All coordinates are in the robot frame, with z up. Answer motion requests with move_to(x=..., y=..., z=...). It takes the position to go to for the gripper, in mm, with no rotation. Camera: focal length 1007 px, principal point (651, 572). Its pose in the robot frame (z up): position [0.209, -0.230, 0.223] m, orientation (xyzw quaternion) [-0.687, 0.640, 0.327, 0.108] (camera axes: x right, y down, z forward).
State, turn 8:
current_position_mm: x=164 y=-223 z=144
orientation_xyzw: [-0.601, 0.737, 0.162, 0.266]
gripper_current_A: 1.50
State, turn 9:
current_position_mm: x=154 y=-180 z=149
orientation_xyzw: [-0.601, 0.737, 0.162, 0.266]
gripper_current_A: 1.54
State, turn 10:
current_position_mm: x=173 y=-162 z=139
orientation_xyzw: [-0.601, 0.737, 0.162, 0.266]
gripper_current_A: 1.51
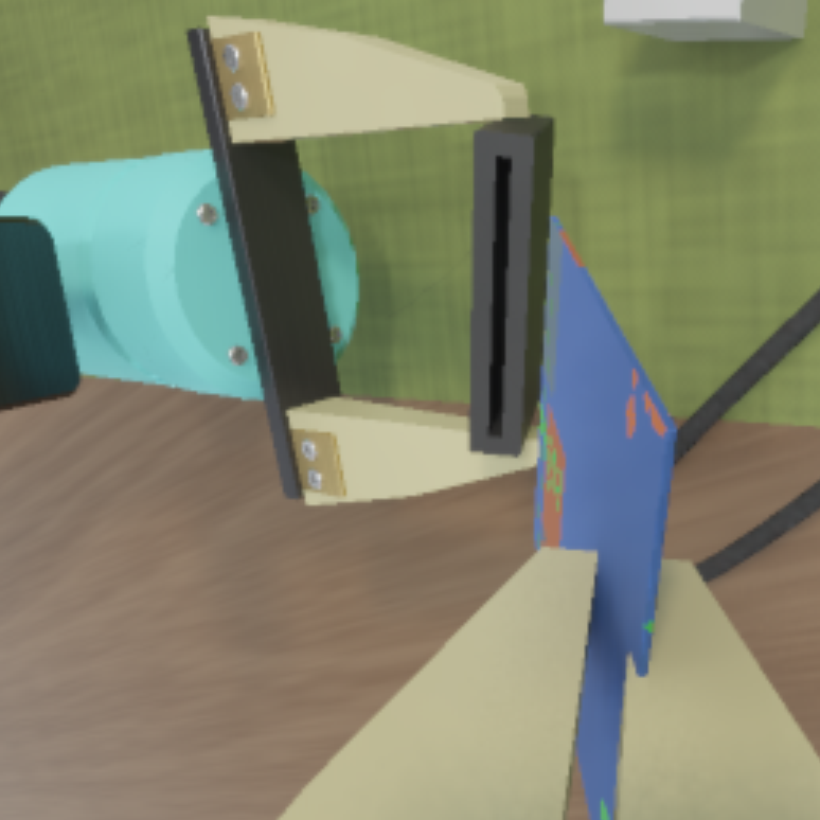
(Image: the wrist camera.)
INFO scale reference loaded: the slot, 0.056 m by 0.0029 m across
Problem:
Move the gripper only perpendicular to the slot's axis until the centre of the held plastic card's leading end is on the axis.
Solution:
move_to(x=176, y=-151, z=147)
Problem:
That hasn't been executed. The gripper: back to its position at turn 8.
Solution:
move_to(x=164, y=-223, z=144)
